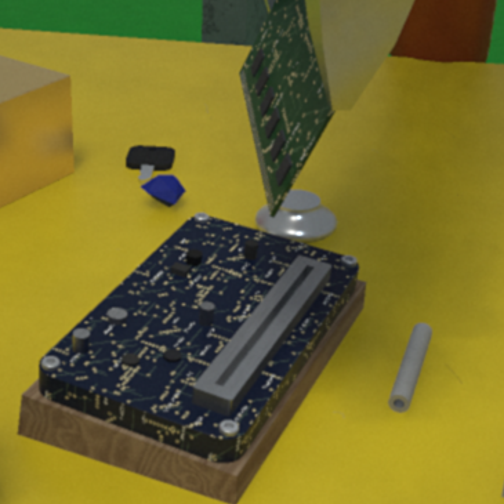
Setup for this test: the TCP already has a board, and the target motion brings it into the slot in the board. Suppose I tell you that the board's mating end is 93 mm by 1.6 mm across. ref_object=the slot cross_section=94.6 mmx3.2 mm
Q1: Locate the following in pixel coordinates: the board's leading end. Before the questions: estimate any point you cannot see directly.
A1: (255, 139)

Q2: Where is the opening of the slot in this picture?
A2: (268, 320)

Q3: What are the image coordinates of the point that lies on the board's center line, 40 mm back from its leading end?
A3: (302, 50)

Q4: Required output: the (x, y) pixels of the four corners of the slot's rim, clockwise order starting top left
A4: (306, 265), (313, 268), (223, 385), (215, 382)

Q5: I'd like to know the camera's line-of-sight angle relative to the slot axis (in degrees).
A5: 57°

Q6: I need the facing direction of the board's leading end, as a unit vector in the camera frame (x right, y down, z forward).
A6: [-0.37, 0.71, 0.60]

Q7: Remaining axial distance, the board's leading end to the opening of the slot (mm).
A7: 62 mm

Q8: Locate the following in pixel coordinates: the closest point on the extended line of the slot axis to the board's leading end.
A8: (289, 174)

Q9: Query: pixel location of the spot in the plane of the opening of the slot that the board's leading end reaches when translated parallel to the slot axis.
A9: (237, 279)

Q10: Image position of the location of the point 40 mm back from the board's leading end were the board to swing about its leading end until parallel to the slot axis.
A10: (267, 36)

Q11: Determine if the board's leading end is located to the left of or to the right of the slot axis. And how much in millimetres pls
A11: left, 14 mm

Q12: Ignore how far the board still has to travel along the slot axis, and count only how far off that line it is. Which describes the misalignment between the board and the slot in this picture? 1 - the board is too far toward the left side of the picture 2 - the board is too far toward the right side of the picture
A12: 1

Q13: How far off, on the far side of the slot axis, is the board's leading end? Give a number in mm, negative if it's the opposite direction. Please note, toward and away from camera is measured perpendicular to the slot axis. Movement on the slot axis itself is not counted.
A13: 27

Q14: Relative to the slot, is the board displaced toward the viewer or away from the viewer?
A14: Away from the viewer

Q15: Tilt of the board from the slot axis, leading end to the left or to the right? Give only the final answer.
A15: left

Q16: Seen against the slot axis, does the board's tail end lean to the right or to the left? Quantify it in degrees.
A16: right, 19°

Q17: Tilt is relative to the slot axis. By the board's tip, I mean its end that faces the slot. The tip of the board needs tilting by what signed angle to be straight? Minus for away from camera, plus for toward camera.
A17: +6°

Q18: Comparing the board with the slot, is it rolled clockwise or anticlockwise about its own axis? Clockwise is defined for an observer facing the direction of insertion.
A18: anticlockwise
